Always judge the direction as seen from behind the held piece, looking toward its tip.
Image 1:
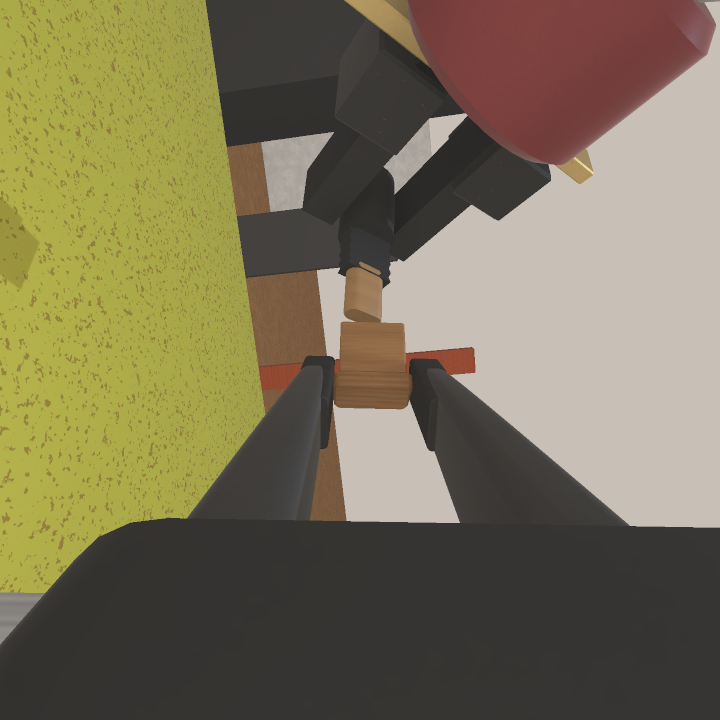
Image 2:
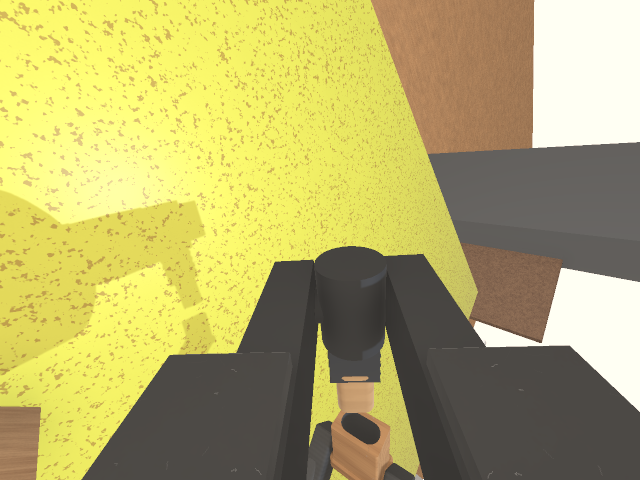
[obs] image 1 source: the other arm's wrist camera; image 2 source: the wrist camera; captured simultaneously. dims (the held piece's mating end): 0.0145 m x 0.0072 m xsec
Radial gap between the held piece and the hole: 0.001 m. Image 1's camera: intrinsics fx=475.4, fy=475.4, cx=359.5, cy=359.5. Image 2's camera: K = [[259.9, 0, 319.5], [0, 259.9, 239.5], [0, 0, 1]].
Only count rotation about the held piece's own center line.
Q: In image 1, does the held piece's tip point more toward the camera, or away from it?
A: toward
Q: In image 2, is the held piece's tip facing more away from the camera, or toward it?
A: away
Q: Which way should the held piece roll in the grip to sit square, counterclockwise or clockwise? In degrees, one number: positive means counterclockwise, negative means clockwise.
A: 0
